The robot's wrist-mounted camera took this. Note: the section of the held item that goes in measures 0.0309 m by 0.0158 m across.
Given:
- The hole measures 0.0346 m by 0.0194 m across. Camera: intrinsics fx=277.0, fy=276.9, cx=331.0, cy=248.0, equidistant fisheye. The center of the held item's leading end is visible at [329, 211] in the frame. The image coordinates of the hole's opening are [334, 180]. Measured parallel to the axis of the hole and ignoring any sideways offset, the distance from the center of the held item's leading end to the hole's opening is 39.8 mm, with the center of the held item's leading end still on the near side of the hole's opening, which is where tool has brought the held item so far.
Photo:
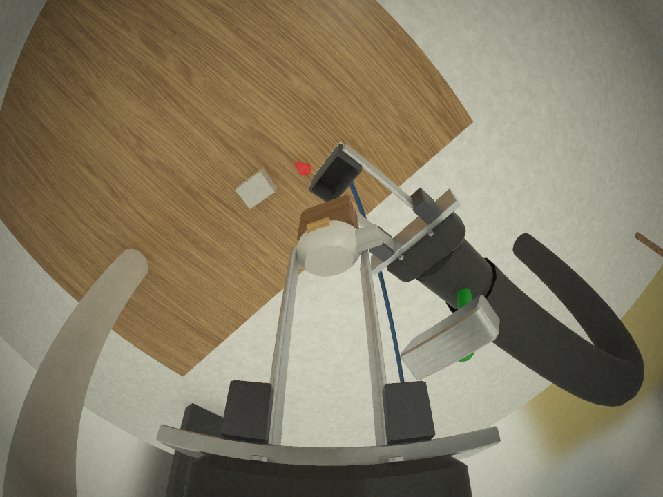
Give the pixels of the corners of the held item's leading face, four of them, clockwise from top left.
[304, 209], [345, 194], [353, 213], [313, 226]

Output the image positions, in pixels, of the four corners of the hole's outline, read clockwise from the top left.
[337, 155], [359, 171], [331, 204], [310, 190]

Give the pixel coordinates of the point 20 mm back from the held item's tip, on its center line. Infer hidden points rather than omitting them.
[329, 229]

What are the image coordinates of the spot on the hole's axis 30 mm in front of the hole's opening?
[330, 200]

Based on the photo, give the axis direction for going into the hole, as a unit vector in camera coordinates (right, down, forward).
[0.09, -0.62, 0.78]

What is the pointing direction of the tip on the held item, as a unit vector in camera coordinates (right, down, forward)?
[0.00, -0.63, 0.78]

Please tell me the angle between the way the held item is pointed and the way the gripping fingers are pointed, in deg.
0.0

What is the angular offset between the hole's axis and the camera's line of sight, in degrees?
24.9

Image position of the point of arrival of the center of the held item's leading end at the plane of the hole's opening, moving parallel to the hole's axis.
[334, 183]

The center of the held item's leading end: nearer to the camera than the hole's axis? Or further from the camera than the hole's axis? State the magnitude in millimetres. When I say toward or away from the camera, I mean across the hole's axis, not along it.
2 mm further

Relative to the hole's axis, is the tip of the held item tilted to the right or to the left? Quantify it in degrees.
5.4° left

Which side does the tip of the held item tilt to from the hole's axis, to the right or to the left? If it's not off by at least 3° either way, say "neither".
Left

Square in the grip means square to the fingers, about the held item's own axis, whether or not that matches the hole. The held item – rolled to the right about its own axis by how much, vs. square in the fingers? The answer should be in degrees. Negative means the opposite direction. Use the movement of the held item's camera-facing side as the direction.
-22.5

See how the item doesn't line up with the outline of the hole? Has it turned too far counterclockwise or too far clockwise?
clockwise

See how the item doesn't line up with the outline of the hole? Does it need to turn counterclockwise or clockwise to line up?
counterclockwise

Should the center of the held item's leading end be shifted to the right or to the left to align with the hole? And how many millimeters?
1 mm left

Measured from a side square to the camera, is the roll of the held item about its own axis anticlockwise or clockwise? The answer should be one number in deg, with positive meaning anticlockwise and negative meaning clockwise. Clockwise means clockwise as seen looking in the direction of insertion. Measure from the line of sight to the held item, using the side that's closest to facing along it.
23.3
